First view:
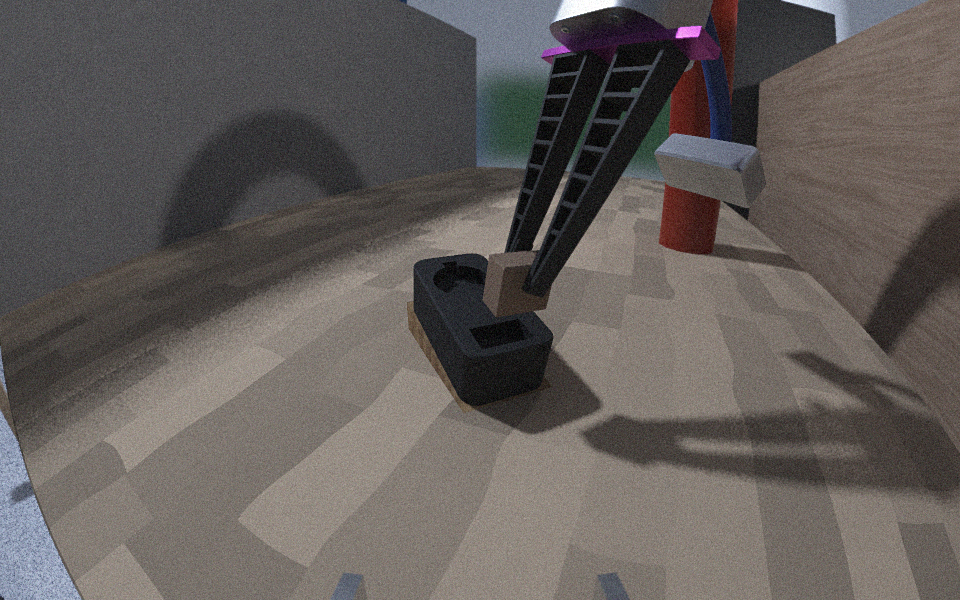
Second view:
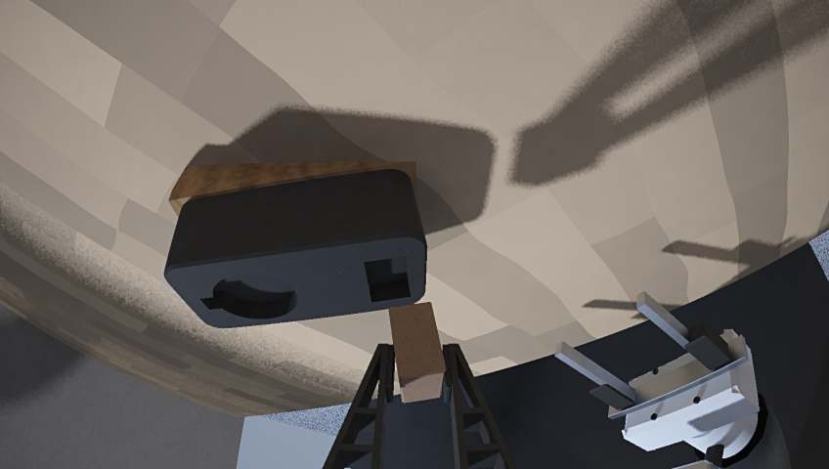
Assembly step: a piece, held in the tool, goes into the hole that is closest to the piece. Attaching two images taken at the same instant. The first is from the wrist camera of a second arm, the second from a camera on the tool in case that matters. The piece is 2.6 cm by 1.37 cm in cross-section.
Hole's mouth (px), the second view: (389, 281)
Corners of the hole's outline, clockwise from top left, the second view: (363, 262), (410, 255), (410, 296), (371, 302)

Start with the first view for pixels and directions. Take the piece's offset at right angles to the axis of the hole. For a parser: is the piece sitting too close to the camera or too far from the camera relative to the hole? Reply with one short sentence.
It is too close to the camera.
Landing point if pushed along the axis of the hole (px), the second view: (401, 276)
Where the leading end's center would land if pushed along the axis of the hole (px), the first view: (508, 338)

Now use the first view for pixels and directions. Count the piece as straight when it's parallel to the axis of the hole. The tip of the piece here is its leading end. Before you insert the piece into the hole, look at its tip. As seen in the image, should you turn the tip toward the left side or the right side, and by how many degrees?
The right side, 2 degrees
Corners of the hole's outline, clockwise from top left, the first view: (468, 329), (519, 318), (534, 337), (482, 349)
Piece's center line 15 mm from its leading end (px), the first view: (519, 277)
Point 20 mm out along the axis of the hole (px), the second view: (397, 329)
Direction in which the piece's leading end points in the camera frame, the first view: [-0.12, 0.84, 0.53]
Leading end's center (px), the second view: (410, 322)
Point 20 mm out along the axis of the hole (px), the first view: (506, 299)
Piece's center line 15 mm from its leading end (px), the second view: (417, 362)
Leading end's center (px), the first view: (514, 306)
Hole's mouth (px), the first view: (501, 333)
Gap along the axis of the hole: 19 mm

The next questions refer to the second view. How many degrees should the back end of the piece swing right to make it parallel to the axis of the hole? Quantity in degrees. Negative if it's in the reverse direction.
1
